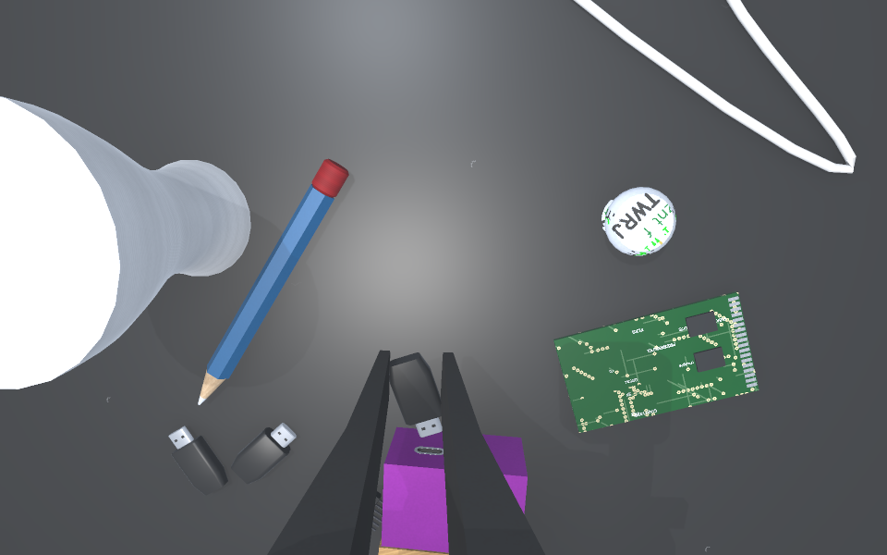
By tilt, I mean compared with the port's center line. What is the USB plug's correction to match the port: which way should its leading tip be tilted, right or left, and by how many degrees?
Left, 20 degrees

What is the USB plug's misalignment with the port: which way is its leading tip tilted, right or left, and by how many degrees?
Right, 20 degrees

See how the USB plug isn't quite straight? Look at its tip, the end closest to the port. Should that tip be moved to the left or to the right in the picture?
Left

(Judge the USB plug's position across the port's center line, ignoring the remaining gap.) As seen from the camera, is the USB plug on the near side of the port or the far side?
far

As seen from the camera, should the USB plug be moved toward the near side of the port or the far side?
near

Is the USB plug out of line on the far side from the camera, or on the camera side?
On the far side from the camera, 3.7 mm.

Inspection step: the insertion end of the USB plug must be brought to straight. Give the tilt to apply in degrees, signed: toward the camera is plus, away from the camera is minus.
8°

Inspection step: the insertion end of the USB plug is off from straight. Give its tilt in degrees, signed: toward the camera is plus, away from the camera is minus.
-8°
